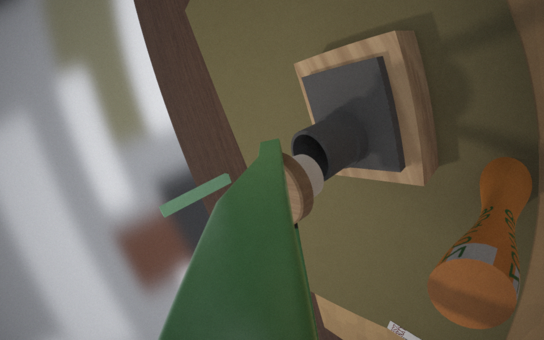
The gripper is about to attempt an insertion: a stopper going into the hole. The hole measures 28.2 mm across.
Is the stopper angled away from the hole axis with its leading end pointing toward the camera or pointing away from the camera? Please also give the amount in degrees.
away, 6.7°

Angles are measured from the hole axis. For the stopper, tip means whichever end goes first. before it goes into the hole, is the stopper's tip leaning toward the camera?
no

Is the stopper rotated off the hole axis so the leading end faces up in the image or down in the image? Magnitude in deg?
down, 2.4°

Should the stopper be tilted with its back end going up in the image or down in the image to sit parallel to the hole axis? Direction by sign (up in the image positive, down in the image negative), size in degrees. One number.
-2.4

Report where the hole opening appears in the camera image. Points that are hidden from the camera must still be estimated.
(309, 157)

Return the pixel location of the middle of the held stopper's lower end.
(306, 175)

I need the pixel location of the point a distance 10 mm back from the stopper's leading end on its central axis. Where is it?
(294, 181)

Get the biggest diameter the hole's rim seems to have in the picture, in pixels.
49 px

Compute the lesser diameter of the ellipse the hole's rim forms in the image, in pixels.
30 px

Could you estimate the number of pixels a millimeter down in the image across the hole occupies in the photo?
1.7

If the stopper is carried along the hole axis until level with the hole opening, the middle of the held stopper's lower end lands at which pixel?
(314, 170)
